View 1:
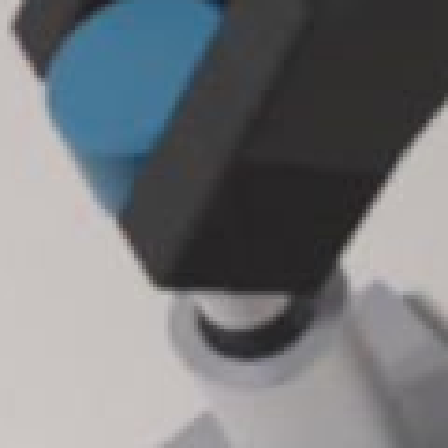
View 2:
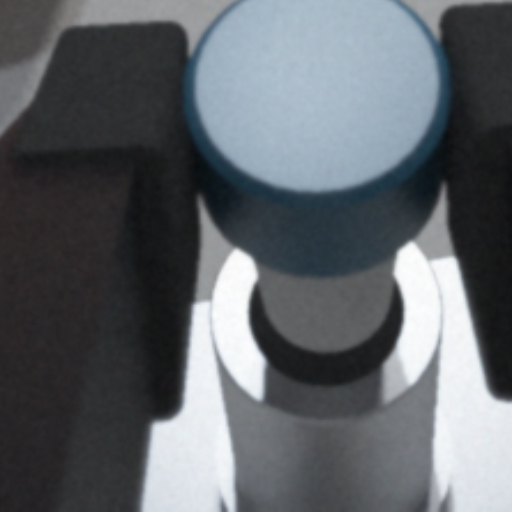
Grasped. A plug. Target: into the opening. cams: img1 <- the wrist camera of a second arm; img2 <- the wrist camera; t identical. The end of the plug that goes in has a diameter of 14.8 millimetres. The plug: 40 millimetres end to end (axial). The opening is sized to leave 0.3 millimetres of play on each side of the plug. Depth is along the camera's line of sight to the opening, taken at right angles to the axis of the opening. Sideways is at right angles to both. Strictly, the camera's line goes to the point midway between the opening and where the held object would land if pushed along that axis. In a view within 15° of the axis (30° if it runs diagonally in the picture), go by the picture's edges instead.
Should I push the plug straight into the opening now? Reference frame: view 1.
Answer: Yes. It's lined up and straight, so push it straight in.
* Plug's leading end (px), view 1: (246, 284)
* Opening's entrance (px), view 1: (256, 305)
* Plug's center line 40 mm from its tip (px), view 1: (138, 63)
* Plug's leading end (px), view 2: (326, 291)
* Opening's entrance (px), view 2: (326, 310)
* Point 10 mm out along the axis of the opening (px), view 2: (323, 266)
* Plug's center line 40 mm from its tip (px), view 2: (316, 81)
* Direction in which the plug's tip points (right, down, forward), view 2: [0.03, 0.54, 0.84]
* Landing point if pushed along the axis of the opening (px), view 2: (327, 310)
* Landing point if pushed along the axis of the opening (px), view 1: (256, 304)
